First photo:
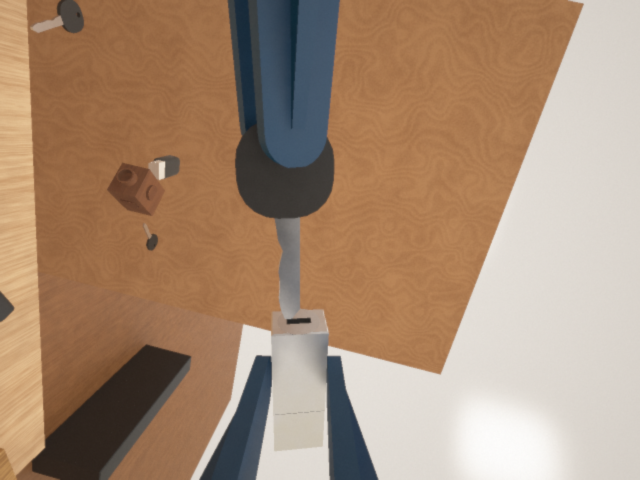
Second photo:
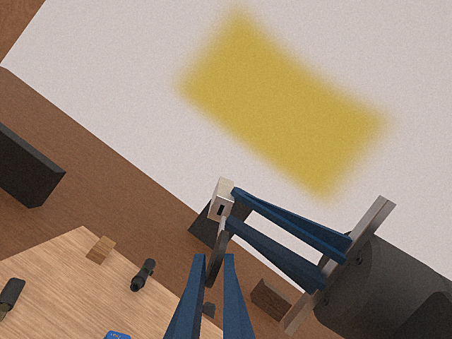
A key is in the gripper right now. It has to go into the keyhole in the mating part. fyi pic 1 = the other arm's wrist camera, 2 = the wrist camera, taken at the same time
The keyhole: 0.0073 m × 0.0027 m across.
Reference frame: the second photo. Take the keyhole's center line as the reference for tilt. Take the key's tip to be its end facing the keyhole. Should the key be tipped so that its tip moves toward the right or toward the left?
Its tip should move toward the left.

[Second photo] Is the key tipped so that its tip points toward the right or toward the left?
Its tip points toward the right.

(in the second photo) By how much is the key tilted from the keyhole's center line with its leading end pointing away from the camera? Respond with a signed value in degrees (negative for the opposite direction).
0

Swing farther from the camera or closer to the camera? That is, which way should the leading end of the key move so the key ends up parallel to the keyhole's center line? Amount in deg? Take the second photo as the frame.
0°

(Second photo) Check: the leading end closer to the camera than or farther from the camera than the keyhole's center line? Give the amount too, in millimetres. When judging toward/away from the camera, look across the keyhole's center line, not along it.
farther, 3.9 mm

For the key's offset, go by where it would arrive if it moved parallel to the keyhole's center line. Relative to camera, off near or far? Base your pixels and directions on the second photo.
Far

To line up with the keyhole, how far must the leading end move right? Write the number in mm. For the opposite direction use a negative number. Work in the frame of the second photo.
-1.8

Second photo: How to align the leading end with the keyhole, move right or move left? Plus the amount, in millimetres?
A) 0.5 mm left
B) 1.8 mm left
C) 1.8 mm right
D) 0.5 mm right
B

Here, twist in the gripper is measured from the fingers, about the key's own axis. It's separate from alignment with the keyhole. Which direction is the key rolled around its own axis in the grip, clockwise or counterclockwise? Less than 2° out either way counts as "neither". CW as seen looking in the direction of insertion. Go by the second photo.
clockwise

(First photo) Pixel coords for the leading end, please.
(288, 316)

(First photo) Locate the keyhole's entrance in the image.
(298, 321)

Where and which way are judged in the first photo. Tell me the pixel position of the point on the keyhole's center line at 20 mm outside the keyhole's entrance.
(299, 260)

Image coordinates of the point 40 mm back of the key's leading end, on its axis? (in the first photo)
(285, 174)

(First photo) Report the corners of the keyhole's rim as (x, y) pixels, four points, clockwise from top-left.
(286, 318), (310, 317), (311, 323), (286, 324)

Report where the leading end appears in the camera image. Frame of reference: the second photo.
(222, 218)

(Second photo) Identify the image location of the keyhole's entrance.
(220, 210)

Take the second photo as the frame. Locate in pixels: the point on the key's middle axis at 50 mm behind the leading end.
(214, 270)

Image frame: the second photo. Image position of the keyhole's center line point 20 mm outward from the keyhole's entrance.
(219, 224)

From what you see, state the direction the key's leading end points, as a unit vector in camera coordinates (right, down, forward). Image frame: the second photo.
[0.06, -0.22, 0.97]

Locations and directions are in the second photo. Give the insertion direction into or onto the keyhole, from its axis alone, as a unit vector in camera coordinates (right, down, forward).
[0.02, -0.22, 0.97]

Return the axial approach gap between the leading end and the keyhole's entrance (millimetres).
3.7 mm

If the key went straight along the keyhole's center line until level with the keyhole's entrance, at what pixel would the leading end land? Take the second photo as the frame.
(223, 216)

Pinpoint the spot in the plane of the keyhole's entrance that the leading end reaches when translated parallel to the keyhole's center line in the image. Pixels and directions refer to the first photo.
(288, 327)

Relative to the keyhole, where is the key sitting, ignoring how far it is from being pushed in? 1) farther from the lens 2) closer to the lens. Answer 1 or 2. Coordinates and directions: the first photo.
2

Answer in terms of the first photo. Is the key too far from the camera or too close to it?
Too close to the camera, by 3.1 mm.
